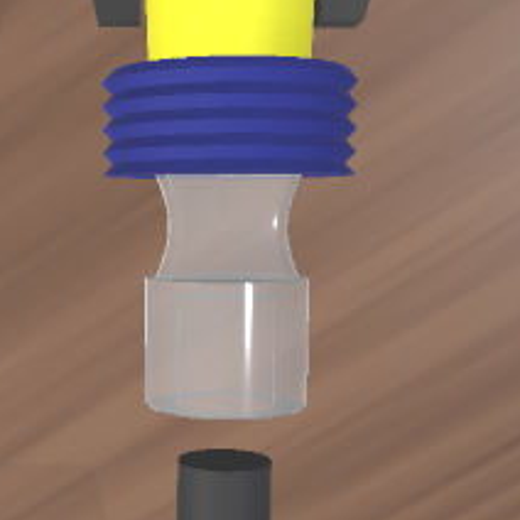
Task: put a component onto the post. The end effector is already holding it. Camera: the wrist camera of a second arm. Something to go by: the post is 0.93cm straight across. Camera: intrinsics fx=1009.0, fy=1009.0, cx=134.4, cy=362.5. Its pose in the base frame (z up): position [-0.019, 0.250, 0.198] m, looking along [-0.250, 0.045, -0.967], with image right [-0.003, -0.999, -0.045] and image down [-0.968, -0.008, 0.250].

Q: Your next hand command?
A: It's lined up and straight, so slide it straight on.

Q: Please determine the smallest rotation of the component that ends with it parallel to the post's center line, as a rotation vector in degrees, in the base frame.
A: [0, 0, 0]

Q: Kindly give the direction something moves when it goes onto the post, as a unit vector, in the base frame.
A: [-0.99, 0.00, 0.10]

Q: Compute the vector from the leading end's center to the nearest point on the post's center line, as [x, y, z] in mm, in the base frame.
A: [0.0, 0.0, 0.1]

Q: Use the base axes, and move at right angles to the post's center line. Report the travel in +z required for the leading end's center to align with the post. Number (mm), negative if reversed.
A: 0.1
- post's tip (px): [224, 459]
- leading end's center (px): [225, 404]
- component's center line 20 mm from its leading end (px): [227, 197]
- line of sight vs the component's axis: 79°
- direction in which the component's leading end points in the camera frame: [0.00, 0.99, 0.15]
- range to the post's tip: 10.1 cm
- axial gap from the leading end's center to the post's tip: 5.6 mm
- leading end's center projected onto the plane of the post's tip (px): [224, 459]
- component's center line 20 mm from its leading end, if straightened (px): [228, 197]
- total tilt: 0°
